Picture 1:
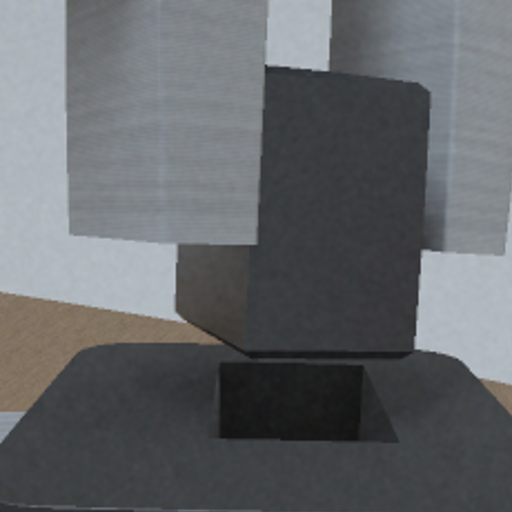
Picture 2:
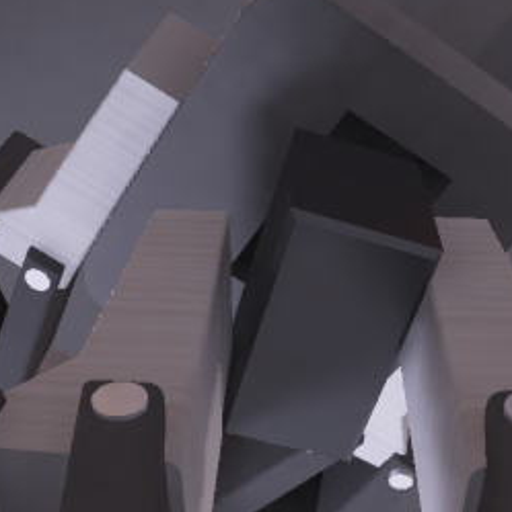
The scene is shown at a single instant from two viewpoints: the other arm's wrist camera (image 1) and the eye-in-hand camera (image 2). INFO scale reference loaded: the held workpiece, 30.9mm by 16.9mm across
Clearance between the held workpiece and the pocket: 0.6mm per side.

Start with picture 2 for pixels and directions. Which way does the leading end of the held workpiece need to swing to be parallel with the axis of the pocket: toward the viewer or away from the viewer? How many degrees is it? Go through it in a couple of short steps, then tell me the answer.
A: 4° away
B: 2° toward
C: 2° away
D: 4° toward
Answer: If it were straight, the held workpiece would be seen about 29° from end-on
It's seen about 27° from end-on
Its back end leans 29 - 27 = 2° toward the viewer, so its leading end points away from the viewer
So: B

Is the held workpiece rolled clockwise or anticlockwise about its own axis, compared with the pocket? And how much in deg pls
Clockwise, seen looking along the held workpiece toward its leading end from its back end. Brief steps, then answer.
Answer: Across its leading end, its midline runs from [269, 227] to [373, 257]
Matched to the pocket, that would run from [275, 215] to [365, 269]
So it's rolled about 17° anticlockwise
So: 17° anticlockwise

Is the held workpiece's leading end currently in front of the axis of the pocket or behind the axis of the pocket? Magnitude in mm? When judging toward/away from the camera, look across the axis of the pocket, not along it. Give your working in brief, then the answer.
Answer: Picture 2: leading end at [321, 242], pocket at [335, 227]
Picture 1: leading end at [280, 336], pocket at [296, 395]
Let g be the gap along the axis, d the offset away from picture 2's camera, and s the offset to the right in picture 2
s ≈ -1.8 mm
In picture 2 it looks 2.2 mm out along the axis: 0.47 g + 0.88 d + 0.01 s = 2.2
In picture 1 it looks 6.3 mm out along the axis: 0.97 g - 0.22 d + 0.14 s = 6.3
Solving: g = 6.5 mm, d = -1.0 mm
So: 1.0 mm in front

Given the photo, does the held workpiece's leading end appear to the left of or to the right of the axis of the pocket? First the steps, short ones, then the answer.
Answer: Leading end at [321, 242], pocket at [335, 227]
Gap along the axis ≈ 6.6 mm
Pushed straight in, it lands at [323, 220]
Its miss has a component of 12.2 px to the left
Scale that way ≈ 6.89 px/mm
Offset = 12.2 / 6.89 = 1.8 mm
So: Left

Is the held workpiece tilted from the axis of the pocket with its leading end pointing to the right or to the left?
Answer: Left

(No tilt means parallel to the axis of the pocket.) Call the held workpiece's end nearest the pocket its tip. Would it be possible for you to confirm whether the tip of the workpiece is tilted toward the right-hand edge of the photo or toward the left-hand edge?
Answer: It is tilted toward the left-hand edge.

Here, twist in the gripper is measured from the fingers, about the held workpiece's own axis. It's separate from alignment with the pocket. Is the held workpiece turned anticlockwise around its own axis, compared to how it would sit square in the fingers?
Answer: No
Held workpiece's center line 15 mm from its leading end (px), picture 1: [287, 198]
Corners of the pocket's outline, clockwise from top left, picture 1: [219, 361], [363, 364], [400, 442], [206, 438]
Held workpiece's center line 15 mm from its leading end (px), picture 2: [322, 297]
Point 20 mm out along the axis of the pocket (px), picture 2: [329, 302]
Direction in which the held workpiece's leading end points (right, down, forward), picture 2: [-0.02, -0.45, 0.89]
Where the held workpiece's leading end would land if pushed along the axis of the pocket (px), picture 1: [278, 395]
